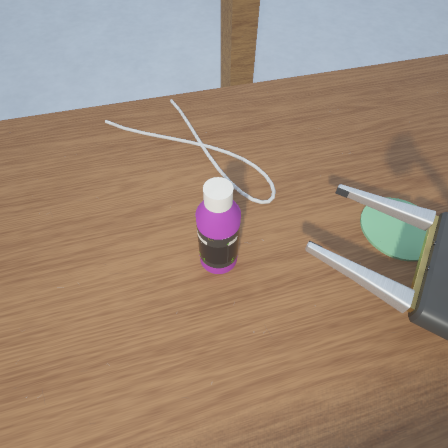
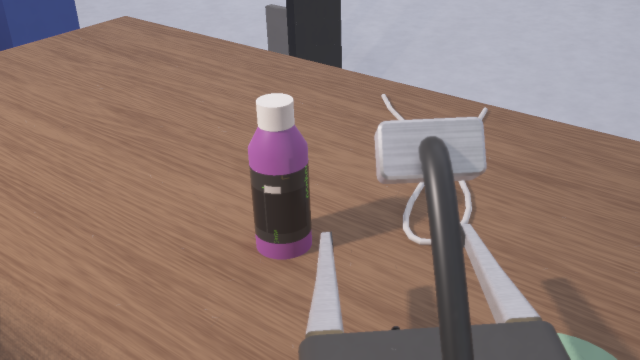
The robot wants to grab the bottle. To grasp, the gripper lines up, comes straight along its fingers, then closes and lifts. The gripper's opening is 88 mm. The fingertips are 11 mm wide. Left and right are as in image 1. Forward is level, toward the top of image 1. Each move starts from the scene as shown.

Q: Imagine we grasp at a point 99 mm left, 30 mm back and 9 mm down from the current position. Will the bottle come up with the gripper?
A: No

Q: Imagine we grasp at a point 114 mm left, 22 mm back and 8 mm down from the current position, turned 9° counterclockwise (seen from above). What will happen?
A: It's held firmly, and lifts cleanly.

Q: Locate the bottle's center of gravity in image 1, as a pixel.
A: (218, 232)

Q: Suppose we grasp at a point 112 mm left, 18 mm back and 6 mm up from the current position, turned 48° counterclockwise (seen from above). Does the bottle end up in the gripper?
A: Yes

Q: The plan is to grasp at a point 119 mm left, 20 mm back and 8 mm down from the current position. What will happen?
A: It's held firmly, and lifts cleanly.

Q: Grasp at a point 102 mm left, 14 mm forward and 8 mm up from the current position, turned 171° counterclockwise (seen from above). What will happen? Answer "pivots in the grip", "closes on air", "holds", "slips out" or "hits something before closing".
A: hits something before closing

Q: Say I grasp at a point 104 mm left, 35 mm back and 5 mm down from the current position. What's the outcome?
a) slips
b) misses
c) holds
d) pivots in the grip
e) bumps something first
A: a

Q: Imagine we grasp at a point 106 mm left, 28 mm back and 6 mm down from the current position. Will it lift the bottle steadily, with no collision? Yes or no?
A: No

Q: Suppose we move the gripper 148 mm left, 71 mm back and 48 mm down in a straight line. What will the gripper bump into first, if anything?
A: The table

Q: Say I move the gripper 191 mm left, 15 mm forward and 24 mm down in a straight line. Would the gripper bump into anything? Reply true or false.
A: true

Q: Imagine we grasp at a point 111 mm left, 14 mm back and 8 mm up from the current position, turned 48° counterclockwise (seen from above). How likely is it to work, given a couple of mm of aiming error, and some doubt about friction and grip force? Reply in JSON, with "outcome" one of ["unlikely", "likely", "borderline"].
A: {"outcome": "borderline"}
